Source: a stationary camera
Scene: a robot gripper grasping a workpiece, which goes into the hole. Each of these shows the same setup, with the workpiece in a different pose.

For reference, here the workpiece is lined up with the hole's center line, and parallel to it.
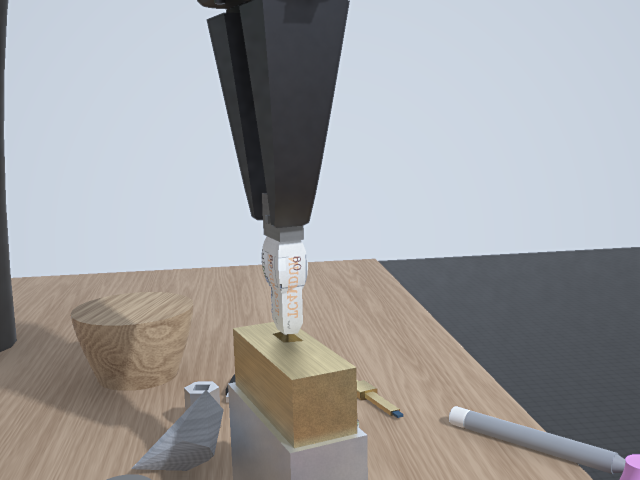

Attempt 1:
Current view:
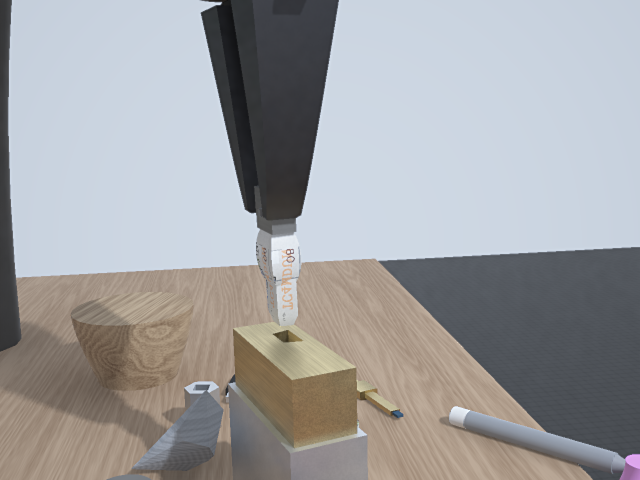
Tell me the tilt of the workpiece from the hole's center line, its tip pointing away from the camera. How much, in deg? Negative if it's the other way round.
1
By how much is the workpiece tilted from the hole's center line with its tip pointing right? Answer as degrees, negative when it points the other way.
2
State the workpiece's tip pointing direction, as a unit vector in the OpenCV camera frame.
[0.05, 0.98, 0.21]

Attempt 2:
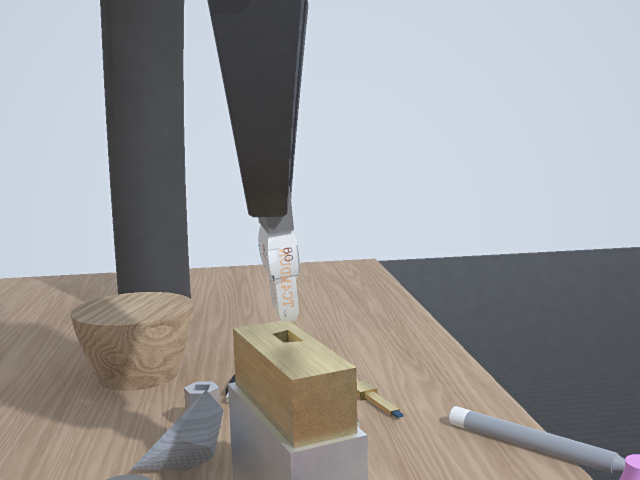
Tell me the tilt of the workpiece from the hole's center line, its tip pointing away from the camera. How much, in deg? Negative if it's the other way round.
7
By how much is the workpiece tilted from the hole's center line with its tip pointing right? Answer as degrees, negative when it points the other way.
4
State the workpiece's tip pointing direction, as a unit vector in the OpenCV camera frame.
[0.09, 0.95, 0.31]

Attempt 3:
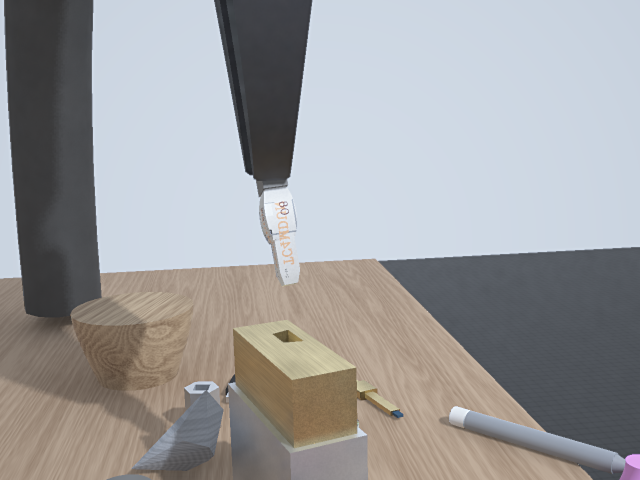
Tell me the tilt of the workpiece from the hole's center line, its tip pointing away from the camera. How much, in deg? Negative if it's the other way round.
-17
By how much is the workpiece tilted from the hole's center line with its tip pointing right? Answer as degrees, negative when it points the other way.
8
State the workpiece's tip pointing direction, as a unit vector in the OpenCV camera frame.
[0.18, 0.98, -0.10]

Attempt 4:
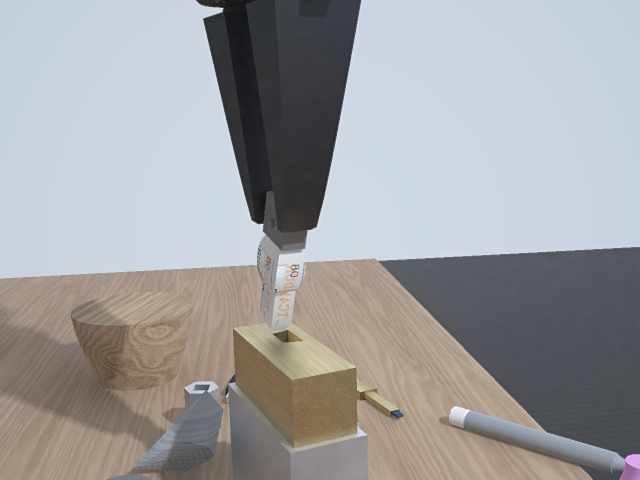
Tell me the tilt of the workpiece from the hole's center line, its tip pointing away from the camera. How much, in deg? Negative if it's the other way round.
14
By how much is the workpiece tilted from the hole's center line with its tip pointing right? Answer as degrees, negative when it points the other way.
-8
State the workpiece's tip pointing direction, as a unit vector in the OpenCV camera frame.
[-0.13, 0.90, 0.41]

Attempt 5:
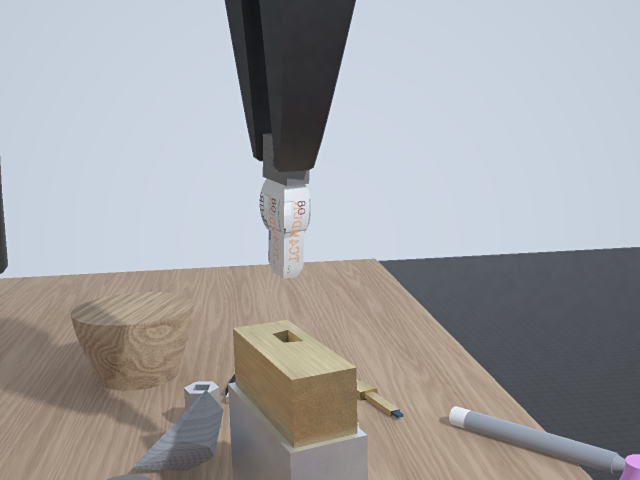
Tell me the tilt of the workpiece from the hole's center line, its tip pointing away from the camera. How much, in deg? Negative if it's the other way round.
6
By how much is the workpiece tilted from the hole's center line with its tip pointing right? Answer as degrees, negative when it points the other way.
-3
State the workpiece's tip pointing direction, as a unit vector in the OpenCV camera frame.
[-0.03, 0.96, 0.29]

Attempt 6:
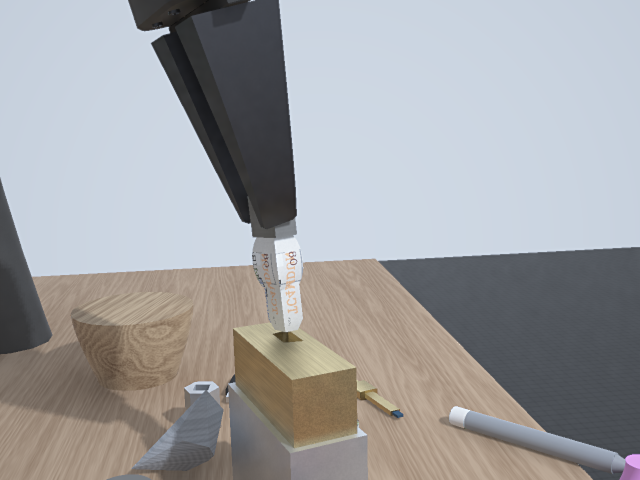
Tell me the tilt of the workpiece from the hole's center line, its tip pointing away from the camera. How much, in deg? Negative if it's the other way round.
-5
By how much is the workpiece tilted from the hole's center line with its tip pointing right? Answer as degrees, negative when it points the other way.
5
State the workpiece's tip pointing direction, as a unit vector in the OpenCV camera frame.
[0.11, 0.99, 0.10]

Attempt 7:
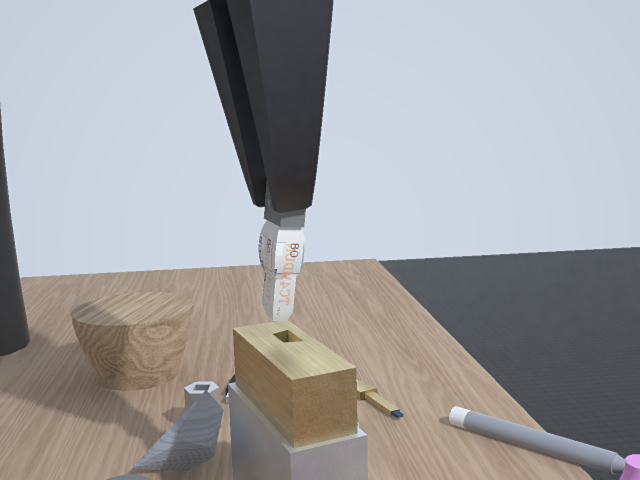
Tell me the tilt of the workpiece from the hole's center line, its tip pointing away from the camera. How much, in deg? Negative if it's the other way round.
0
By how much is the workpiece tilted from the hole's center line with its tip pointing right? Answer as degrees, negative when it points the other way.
-7
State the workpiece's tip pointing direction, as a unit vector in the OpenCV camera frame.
[-0.09, 0.98, 0.17]
